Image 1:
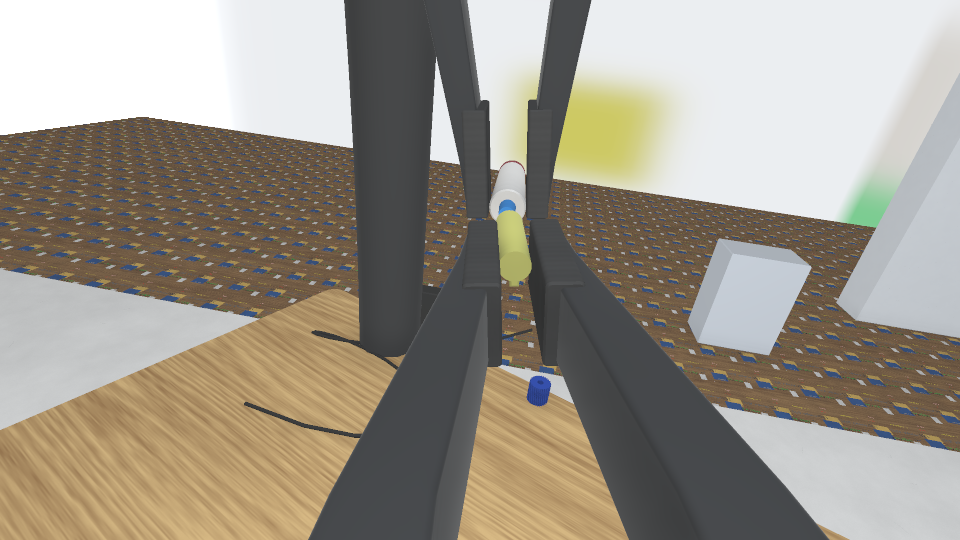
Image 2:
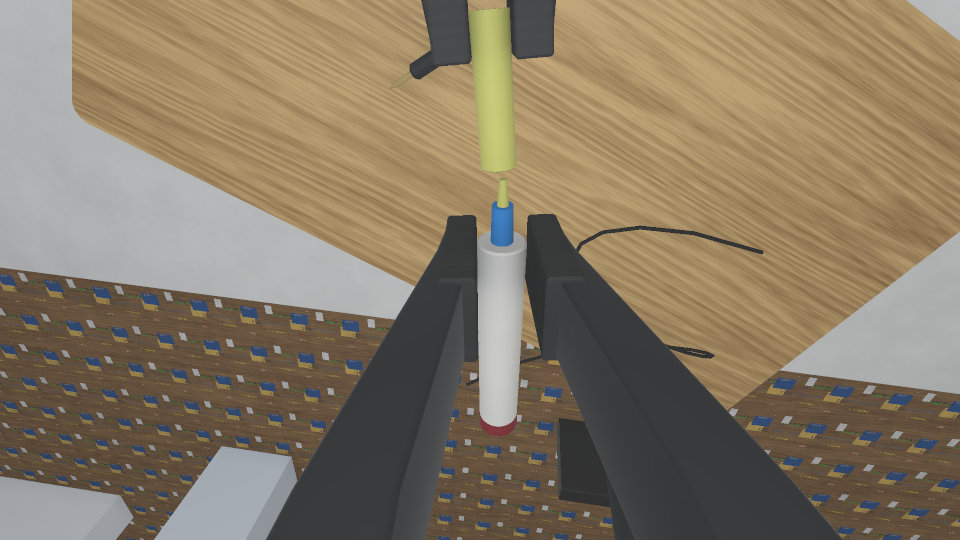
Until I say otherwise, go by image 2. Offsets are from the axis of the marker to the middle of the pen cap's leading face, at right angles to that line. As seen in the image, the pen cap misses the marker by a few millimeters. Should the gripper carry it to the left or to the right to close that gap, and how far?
To the right, 1.2 mm
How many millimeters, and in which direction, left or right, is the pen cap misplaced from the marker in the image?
1.2 mm, left
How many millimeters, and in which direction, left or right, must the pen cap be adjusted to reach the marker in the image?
1.2 mm, right
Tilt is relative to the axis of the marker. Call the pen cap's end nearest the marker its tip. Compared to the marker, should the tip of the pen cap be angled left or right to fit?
Left.
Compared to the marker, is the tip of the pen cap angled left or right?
Right.
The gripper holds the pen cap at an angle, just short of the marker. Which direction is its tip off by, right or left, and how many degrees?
Right, 4.5 degrees
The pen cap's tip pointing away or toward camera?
toward
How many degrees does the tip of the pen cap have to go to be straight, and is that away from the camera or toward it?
4.8°, away from the camera
